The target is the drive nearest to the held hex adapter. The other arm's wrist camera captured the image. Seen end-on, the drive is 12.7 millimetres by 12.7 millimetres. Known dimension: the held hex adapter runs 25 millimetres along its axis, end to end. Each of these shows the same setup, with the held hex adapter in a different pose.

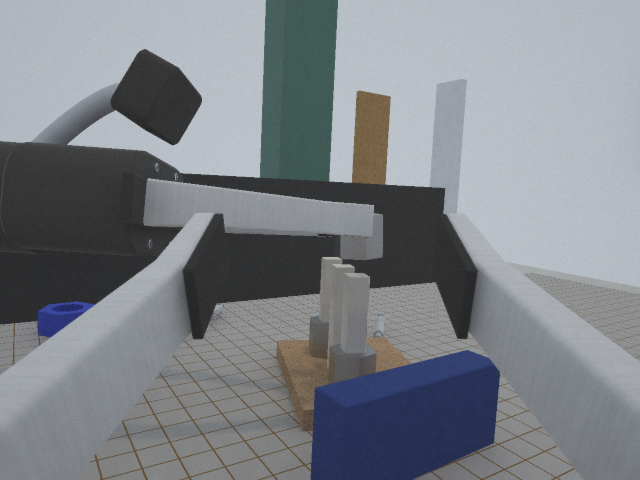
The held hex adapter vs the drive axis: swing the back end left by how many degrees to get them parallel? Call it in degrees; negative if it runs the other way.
-3

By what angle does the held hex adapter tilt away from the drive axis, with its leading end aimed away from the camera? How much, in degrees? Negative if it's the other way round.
1

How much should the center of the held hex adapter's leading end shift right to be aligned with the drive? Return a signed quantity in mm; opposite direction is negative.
0

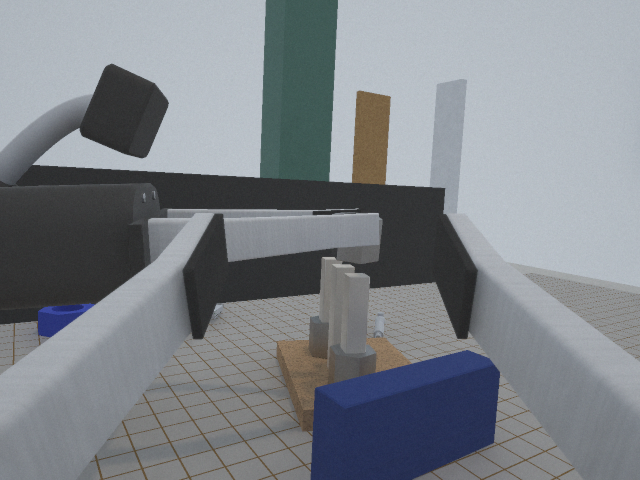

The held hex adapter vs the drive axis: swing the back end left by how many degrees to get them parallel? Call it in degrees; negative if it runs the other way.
2

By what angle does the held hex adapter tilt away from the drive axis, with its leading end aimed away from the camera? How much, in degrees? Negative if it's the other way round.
6

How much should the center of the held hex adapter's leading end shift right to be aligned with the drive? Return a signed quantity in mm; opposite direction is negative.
2

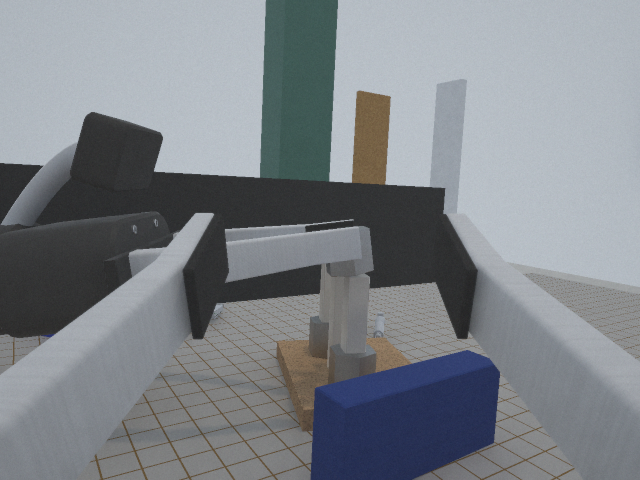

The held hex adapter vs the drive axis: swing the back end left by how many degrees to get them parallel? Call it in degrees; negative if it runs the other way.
-9

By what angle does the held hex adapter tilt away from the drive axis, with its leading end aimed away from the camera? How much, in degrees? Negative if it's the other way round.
2

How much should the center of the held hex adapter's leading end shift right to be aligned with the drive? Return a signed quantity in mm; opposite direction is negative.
4

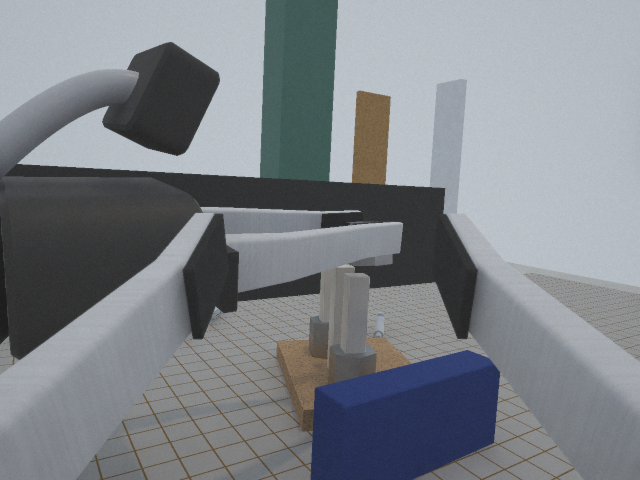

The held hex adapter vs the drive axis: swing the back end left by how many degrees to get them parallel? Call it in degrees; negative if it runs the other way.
-4

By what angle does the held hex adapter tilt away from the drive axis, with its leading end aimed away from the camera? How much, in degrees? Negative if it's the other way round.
-3

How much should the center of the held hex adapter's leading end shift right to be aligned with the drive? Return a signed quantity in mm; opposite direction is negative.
-6

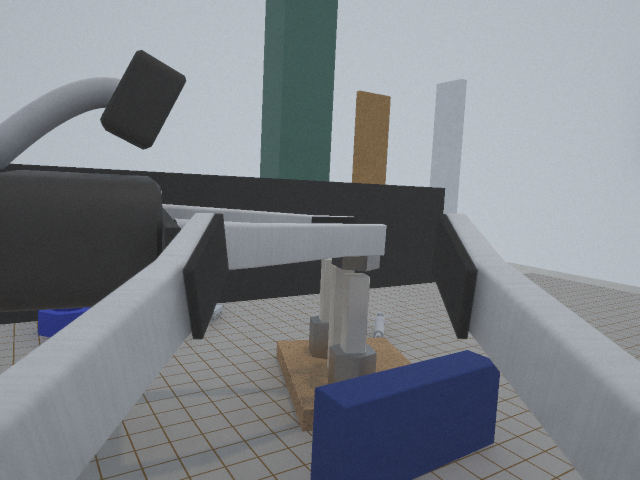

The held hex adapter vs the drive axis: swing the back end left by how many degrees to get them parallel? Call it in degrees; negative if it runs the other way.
1

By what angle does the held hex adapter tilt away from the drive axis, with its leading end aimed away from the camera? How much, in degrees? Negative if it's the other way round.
2

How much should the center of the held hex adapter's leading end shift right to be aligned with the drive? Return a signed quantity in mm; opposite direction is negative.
1

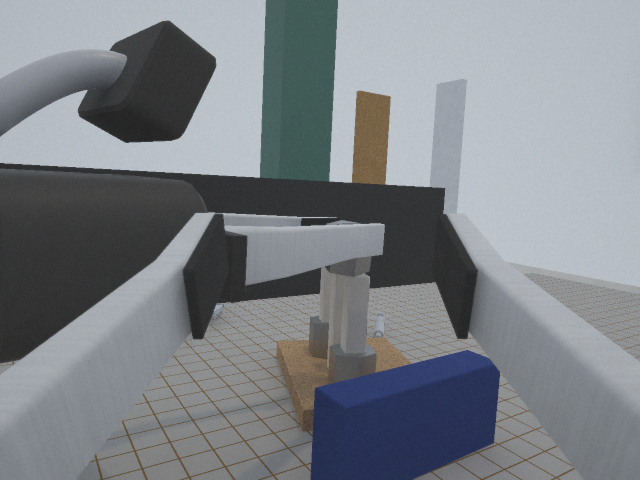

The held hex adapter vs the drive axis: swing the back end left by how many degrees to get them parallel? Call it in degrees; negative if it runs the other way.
4

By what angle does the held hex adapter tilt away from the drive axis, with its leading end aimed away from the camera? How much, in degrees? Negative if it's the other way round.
13

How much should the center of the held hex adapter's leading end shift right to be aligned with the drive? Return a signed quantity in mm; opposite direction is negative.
7
